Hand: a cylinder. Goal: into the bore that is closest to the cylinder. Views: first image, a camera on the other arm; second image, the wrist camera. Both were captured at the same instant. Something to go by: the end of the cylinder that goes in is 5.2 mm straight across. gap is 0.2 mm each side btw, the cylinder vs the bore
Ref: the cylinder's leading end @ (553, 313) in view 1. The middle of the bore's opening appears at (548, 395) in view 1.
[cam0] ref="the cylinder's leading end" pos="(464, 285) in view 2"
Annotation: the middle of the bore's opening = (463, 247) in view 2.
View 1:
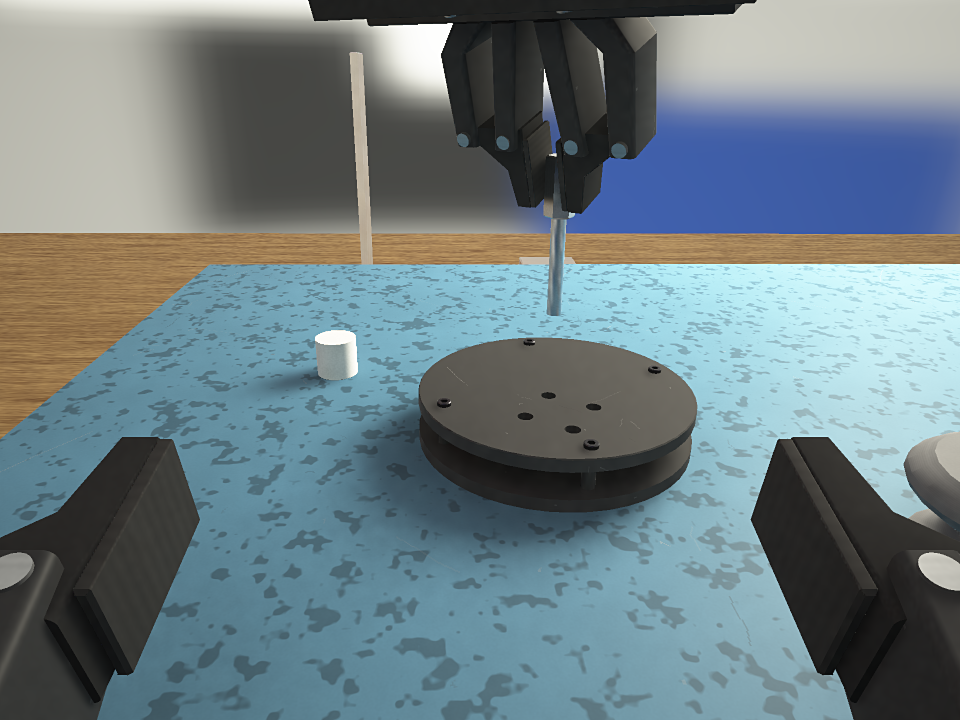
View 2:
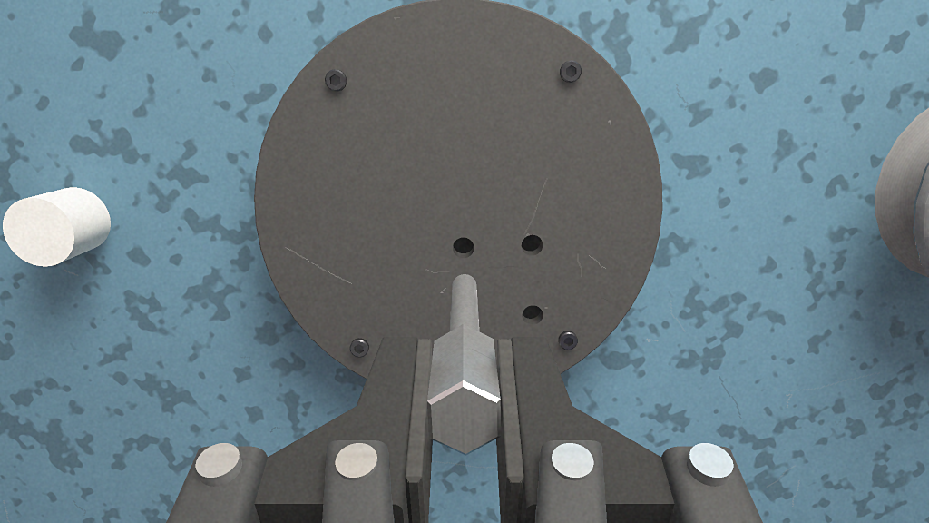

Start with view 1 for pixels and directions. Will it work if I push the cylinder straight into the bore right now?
Yes. It's lined up and straight, so guide it straight in.
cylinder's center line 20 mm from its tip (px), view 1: (556, 259)
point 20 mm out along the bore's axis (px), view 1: (551, 346)
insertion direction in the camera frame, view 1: [-0.01, 0.92, 0.39]
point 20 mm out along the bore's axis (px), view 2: (463, 268)
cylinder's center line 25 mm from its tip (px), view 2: (464, 330)
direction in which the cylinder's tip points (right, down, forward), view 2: [0.00, -0.27, 0.96]
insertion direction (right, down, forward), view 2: [0.00, -0.27, 0.96]
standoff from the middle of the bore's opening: 33.1 mm
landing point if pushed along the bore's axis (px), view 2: (463, 247)
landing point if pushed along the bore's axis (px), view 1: (548, 395)
